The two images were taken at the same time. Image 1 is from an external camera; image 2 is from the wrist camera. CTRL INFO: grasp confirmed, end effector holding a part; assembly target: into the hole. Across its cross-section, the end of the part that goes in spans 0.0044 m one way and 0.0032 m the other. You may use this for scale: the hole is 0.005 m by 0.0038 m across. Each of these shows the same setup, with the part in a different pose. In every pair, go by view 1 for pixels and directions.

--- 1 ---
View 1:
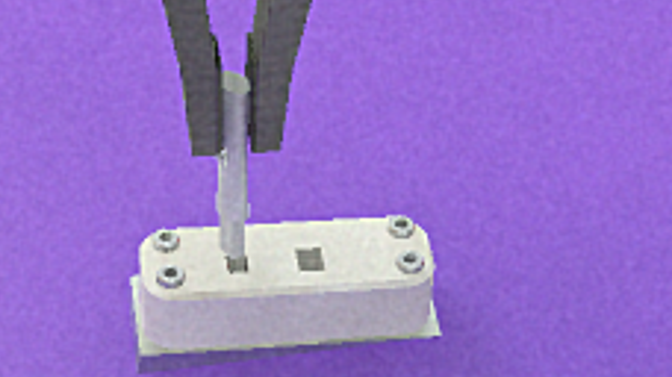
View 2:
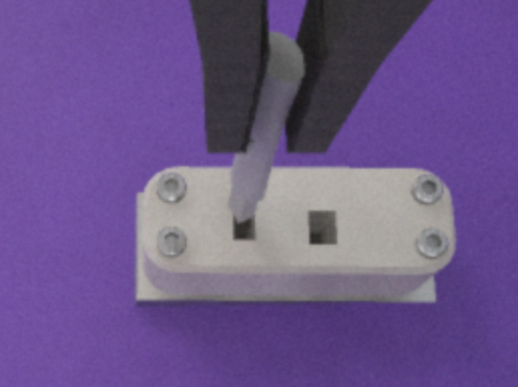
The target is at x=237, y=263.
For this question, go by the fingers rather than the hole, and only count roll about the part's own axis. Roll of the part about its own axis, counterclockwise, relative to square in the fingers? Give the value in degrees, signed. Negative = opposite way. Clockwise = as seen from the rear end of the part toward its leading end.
27.5

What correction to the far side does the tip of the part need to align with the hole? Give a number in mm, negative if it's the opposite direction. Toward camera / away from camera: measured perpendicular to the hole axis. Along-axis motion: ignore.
-3

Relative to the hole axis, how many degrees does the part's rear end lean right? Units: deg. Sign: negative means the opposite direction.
-1.1

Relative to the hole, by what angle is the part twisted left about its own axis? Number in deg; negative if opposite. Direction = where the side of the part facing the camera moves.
-27.5
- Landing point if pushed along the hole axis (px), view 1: x=232, y=254

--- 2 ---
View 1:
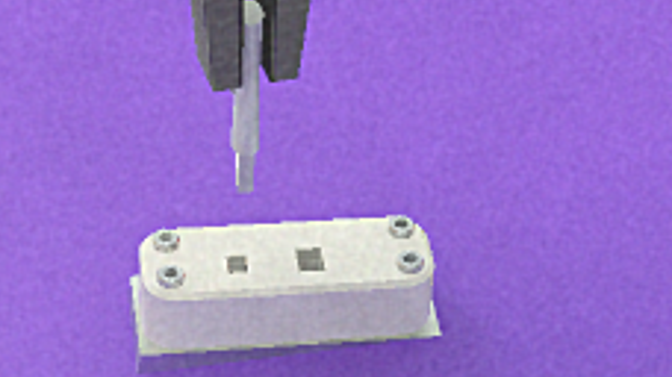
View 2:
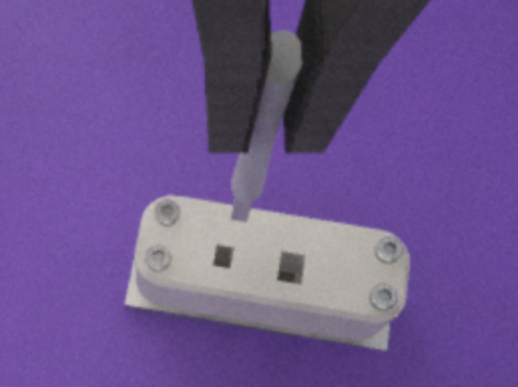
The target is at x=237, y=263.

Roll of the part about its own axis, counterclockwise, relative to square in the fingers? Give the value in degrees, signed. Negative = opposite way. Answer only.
-11.2

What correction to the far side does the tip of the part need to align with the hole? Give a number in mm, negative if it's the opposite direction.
-1

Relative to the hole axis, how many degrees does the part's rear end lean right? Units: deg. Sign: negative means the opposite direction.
-0.6

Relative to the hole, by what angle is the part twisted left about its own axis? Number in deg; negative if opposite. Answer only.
1.0
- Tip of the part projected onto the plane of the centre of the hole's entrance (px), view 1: x=241, y=261

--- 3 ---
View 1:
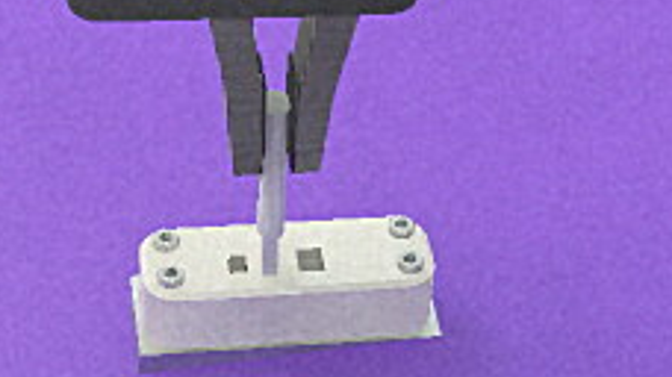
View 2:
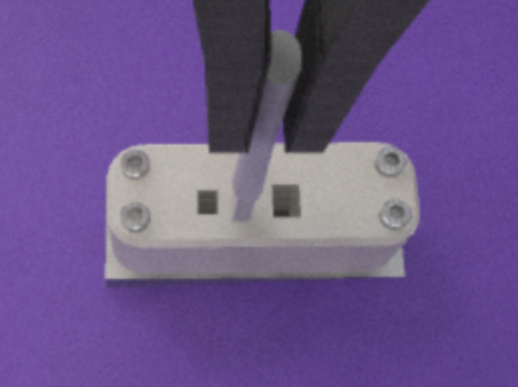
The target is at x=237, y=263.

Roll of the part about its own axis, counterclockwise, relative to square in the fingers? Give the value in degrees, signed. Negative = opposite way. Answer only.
0.0

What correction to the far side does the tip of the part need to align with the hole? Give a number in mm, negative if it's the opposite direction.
1

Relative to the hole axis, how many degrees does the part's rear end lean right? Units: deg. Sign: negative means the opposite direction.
0.0

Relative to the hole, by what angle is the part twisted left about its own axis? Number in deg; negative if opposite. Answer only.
0.6
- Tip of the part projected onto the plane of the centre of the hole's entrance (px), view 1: x=268, y=268
